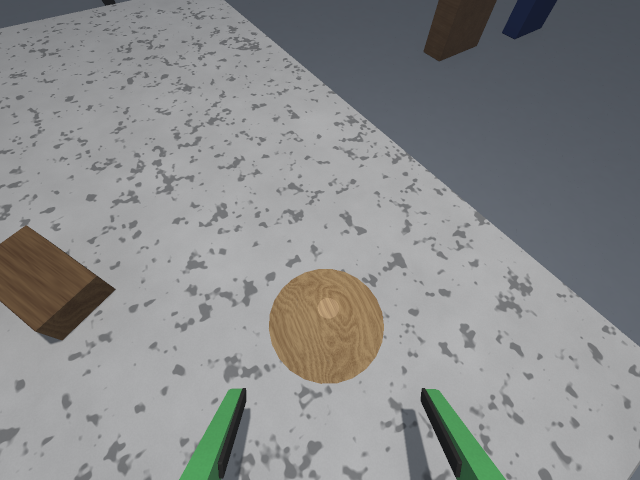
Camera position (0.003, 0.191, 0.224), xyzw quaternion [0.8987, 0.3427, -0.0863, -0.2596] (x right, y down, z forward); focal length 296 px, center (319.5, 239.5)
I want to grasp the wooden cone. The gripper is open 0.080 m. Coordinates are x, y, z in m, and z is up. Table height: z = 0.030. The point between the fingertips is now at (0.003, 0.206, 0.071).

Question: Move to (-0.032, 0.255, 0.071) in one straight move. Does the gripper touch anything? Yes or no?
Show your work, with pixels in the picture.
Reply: Path of the gripper's tip: (334, 393) to (341, 274)
Height above the table: 0.041 m to 0.041 m
Nothing is in the way.
Answer: No

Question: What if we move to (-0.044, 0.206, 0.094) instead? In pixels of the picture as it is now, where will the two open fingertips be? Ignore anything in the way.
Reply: (165, 310) and (346, 311)

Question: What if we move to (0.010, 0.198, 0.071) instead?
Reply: (243, 419) and (424, 419)
